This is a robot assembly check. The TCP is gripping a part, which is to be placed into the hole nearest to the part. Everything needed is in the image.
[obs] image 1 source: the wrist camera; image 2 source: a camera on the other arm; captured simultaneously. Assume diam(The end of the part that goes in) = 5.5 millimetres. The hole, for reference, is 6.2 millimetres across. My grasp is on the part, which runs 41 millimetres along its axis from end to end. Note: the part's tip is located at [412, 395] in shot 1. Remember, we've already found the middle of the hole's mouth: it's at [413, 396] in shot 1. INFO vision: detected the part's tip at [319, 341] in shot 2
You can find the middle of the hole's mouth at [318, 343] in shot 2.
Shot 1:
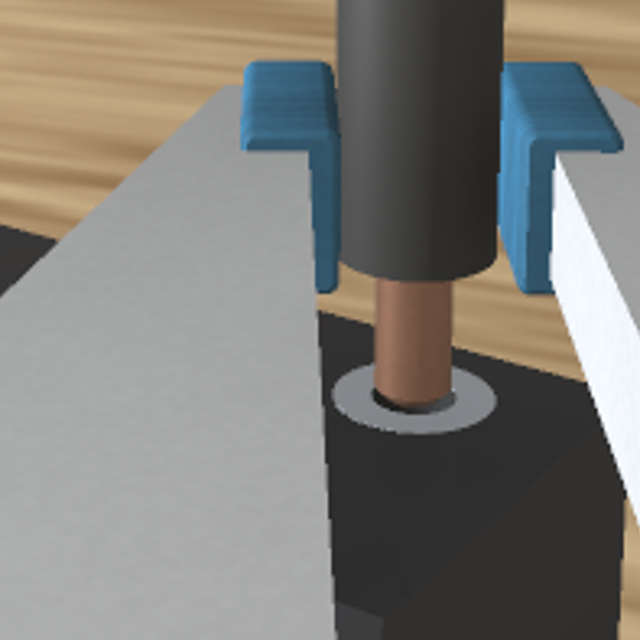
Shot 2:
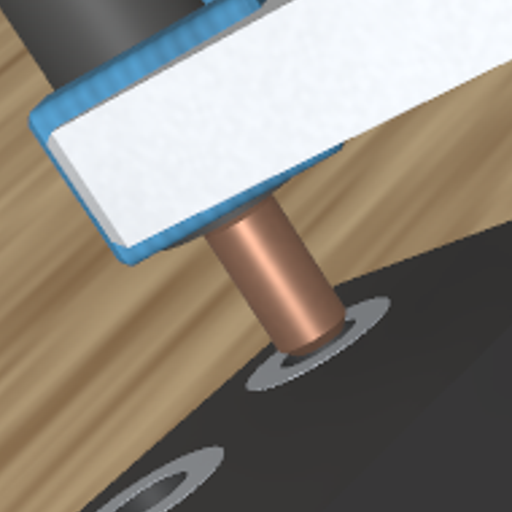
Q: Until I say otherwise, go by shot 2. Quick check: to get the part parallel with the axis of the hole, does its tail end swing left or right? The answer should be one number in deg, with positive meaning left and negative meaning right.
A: 0
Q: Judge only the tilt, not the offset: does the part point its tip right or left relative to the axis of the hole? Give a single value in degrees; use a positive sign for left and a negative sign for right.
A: 0
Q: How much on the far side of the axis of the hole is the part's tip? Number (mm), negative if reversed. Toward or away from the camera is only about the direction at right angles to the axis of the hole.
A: -0.2
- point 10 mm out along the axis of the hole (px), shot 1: [416, 265]
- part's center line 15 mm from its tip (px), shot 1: [416, 197]
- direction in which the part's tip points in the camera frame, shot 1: [0.01, 0.97, 0.25]
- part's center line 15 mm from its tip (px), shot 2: [198, 153]
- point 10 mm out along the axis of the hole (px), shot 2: [238, 221]
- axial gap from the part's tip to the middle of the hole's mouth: 0.2 mm
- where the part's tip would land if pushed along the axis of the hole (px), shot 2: [320, 343]
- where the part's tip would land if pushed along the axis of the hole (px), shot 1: [412, 397]
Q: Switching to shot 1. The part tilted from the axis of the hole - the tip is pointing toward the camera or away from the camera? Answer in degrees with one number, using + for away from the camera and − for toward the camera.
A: 0
